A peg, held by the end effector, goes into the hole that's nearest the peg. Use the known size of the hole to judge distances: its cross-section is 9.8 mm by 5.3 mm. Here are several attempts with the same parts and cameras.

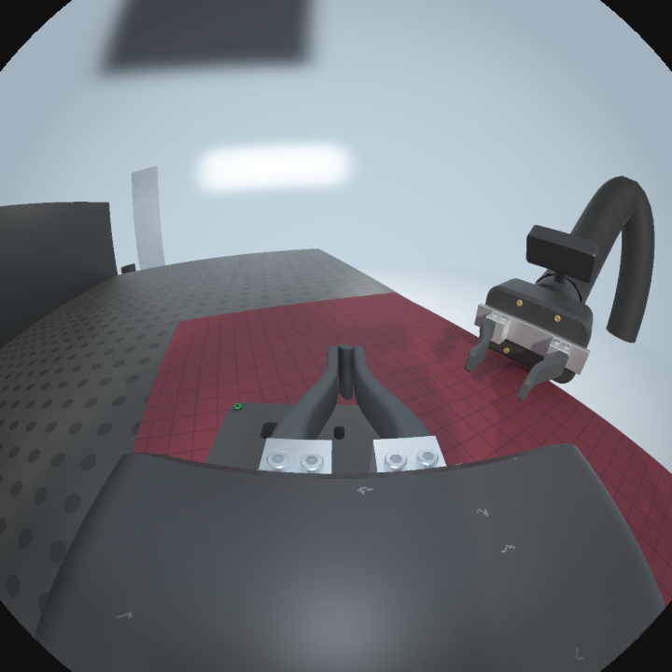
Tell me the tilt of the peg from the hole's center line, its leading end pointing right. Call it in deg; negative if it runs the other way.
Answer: 2

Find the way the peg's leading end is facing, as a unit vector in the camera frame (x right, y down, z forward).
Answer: [0.03, 0.95, 0.30]

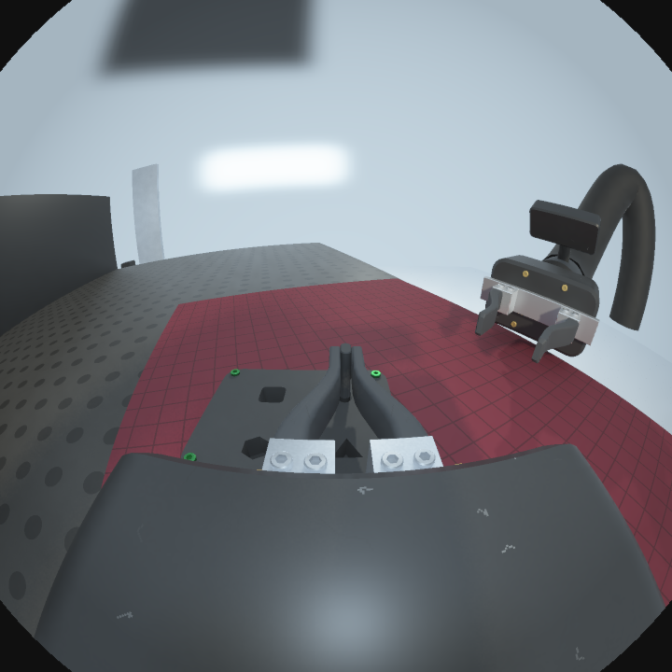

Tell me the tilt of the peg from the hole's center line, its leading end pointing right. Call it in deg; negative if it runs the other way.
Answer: 0

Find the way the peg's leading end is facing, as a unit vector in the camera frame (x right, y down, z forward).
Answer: [0.00, 0.90, 0.43]

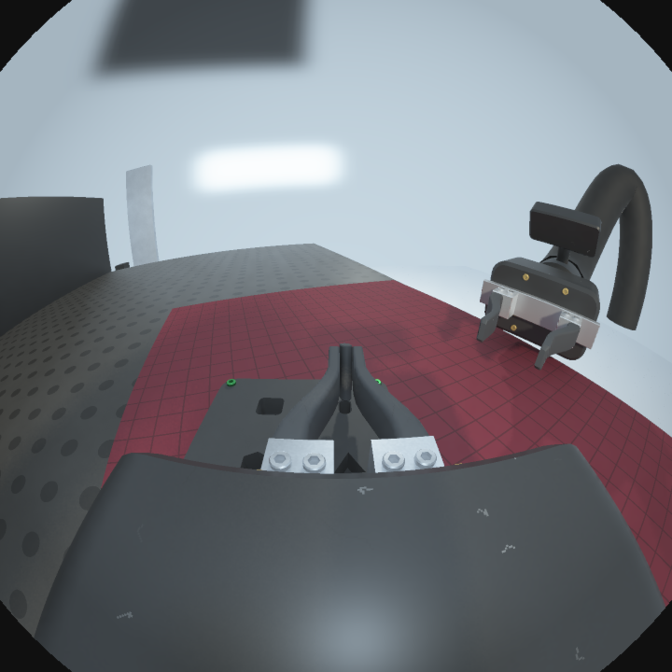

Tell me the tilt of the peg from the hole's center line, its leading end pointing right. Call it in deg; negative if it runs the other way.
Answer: 1

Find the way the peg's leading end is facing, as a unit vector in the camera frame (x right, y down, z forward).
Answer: [-0.01, 1.00, 0.10]

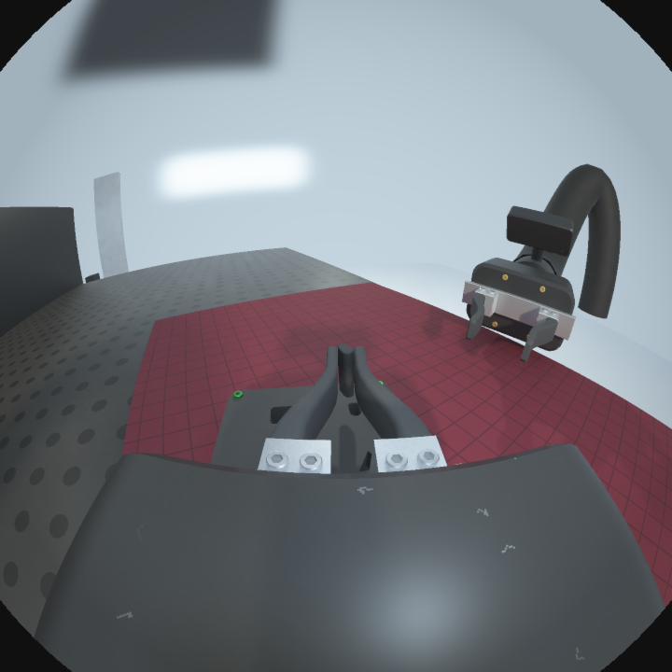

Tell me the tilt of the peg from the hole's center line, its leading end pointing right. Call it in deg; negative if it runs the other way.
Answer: 2

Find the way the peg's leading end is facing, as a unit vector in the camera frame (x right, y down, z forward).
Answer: [0.05, 0.88, 0.46]

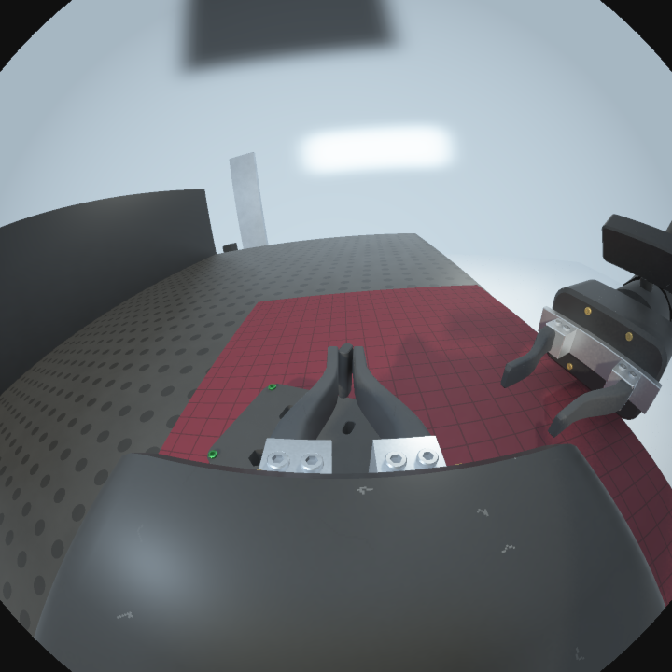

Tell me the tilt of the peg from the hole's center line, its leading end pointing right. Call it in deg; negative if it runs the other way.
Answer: -6

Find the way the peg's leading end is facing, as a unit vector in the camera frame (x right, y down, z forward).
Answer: [0.00, 0.90, 0.43]

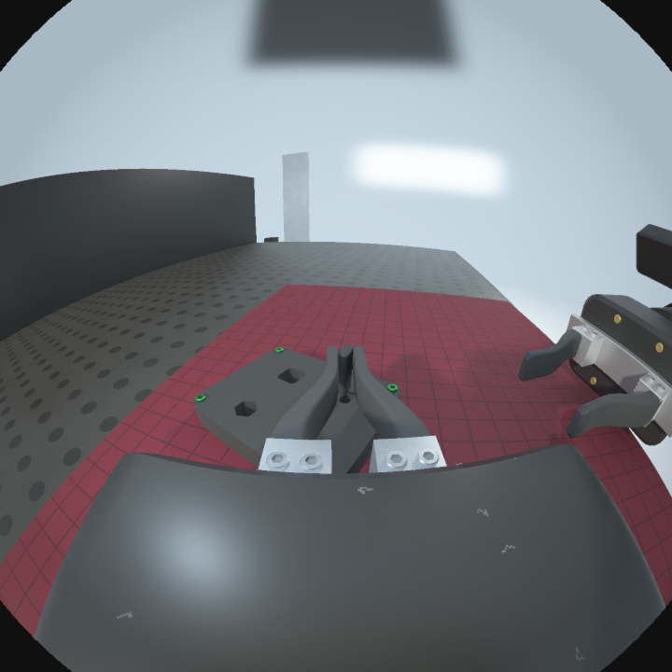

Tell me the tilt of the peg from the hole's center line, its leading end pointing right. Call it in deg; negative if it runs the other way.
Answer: -1

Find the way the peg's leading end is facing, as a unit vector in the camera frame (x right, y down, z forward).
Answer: [-0.02, 0.83, 0.56]

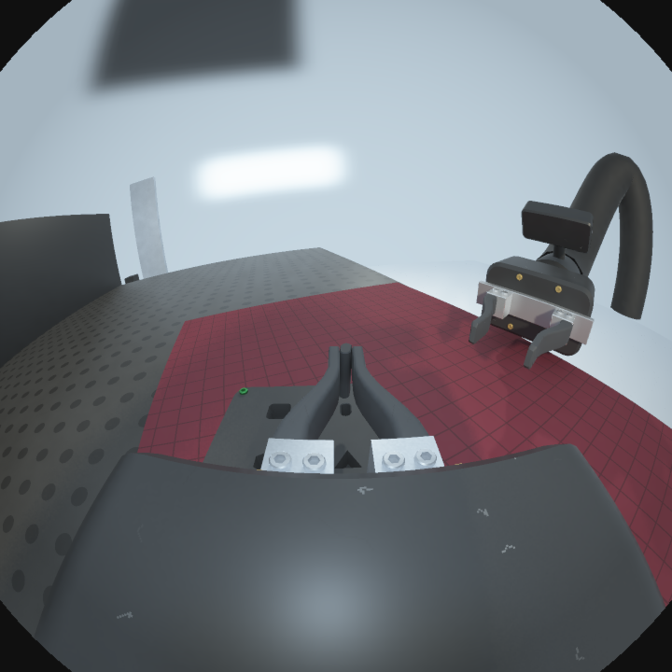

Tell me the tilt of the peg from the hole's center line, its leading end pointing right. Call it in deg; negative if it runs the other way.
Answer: -4

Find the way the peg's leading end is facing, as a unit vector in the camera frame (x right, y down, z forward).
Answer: [0.00, 0.90, 0.43]
